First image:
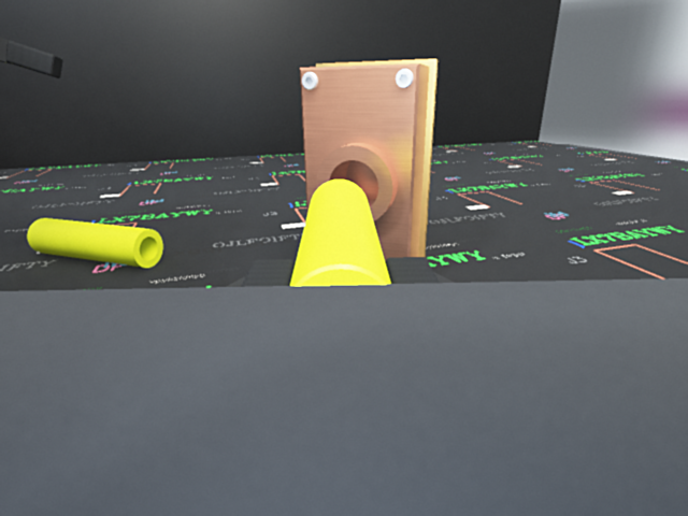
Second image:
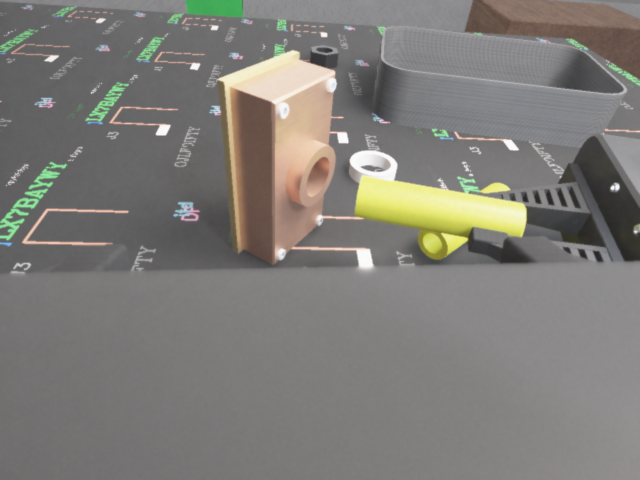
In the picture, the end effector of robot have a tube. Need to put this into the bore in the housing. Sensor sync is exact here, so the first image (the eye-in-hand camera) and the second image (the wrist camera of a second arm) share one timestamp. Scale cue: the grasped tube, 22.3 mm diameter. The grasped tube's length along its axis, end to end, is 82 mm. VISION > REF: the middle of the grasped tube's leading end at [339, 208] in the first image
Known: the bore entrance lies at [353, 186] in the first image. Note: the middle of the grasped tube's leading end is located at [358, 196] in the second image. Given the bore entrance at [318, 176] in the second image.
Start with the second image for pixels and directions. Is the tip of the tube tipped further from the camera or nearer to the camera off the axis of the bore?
Nearer

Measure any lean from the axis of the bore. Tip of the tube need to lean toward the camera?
No

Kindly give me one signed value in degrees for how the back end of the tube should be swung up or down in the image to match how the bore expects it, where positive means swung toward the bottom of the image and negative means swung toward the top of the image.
+13°

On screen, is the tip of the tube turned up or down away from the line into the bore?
down
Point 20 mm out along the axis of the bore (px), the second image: [349, 190]
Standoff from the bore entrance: 24.5 mm
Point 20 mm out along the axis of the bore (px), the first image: [337, 197]
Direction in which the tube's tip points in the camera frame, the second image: [-0.97, -0.19, 0.12]
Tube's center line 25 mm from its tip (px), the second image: [405, 204]
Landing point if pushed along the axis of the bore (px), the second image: [320, 179]

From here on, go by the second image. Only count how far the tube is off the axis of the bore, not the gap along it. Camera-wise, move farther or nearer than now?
Nearer

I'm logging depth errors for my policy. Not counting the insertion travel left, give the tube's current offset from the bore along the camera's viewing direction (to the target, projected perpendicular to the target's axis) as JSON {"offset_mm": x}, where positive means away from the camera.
{"offset_mm": 3.9}
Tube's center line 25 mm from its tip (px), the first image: [339, 228]
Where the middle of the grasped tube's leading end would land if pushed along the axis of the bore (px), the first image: [358, 194]
